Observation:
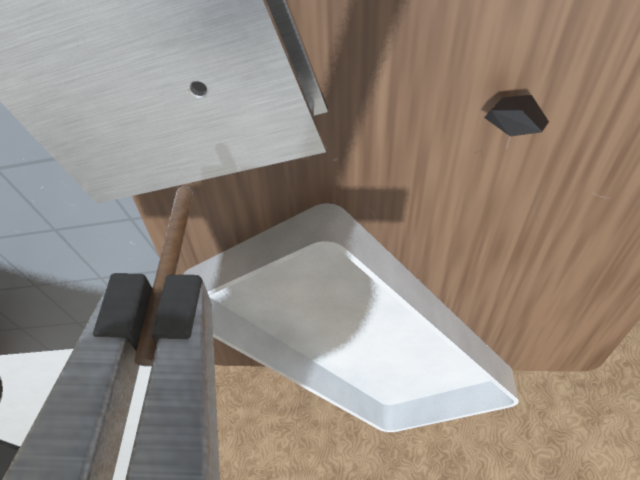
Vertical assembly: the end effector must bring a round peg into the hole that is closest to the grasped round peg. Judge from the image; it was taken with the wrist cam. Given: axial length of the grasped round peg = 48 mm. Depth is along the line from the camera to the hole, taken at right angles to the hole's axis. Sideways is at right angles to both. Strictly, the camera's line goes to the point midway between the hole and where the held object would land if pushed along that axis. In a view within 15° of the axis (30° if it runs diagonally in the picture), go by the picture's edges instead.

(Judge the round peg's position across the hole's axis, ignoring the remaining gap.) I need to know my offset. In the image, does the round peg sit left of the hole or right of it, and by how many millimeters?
Right of it, 4.2 mm
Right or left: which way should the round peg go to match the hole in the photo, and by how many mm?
Left, 4.2 mm
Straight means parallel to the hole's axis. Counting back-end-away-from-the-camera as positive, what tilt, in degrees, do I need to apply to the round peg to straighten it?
-3.5 degrees
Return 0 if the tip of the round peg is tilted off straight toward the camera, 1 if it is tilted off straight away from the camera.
0
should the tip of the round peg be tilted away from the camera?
yes
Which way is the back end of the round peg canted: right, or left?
It's canted right.
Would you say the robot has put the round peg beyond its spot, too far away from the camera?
Yes
